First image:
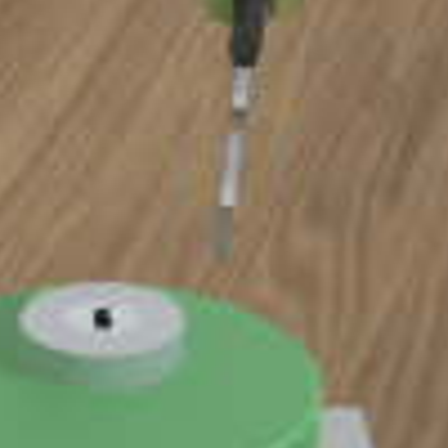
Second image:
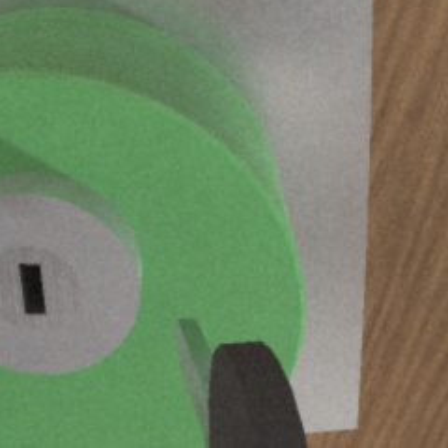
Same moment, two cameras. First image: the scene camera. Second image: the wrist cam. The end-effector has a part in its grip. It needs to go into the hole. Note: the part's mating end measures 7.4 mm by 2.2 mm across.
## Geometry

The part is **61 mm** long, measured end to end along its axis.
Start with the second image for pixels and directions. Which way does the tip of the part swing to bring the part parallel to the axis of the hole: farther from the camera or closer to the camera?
Closer
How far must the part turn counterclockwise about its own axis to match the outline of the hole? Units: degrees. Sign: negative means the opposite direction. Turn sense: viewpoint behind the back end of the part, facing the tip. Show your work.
Across its tip, its midline runs from (175, 340) to (193, 339)
Matched to the hole, that would run from (175, 340) to (193, 338)
So it's rolled about 1° clockwise
Answer: +1
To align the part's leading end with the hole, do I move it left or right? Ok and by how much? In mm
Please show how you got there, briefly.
Tip at (184, 339), hole at (32, 289)
Gap along the axis ≈ 11.4 mm
Pushed straight in, it lands at (184, 292)
Its miss has a component of 151.1 px right
Scale that way ≈ 7.49 px/mm
Offset = 151.1 / 7.49 = 20.2 mm
Answer: 20.2 mm left
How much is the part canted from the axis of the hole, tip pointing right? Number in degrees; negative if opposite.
-4
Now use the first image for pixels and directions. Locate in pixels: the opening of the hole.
(102, 318)
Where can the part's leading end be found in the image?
(219, 259)
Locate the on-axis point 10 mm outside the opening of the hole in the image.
(102, 267)
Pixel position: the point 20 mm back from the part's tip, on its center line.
(232, 145)
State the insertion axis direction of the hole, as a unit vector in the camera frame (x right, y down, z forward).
[0.00, 0.85, 0.52]
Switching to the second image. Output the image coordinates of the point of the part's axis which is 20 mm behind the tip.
(207, 397)
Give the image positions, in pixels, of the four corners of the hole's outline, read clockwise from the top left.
(18, 263), (40, 263), (46, 314), (25, 314)
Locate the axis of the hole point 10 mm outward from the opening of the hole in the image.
(21, 329)
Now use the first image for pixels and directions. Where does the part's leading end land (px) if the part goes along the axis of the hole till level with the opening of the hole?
(217, 318)
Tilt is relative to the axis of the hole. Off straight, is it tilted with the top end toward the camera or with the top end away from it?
Top away
